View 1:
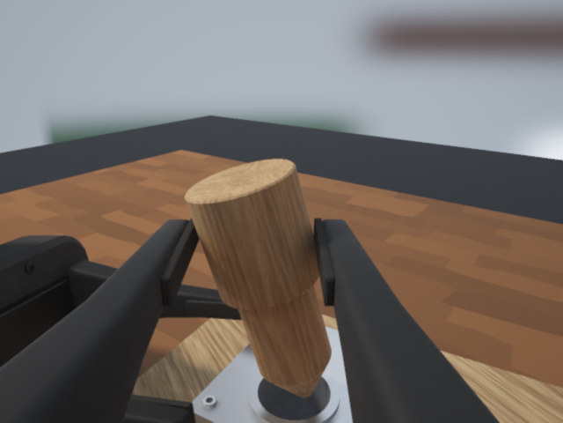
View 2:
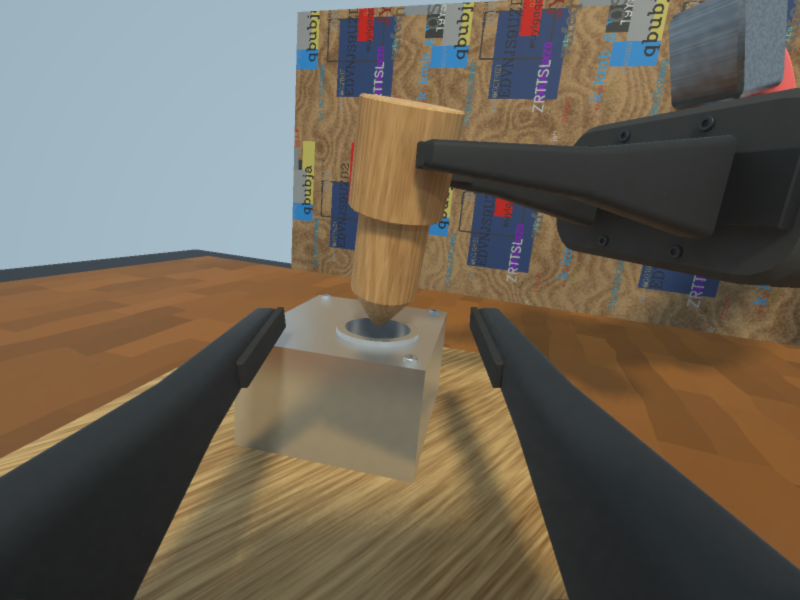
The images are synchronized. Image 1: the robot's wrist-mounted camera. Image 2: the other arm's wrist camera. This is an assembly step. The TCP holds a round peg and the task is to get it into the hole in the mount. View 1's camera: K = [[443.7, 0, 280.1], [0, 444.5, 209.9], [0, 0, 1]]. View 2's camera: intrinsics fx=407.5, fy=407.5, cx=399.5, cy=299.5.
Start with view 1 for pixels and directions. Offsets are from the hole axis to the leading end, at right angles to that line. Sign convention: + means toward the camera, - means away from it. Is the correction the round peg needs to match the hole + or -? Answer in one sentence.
The correction is -.
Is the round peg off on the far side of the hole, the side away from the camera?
No
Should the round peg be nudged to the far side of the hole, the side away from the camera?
Yes
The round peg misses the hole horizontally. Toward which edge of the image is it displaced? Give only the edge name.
right
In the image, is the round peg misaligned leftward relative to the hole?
No
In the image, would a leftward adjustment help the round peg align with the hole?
Yes
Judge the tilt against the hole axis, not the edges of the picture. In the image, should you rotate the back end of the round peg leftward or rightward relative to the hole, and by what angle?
Rightward, 15°
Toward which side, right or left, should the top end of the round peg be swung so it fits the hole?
right
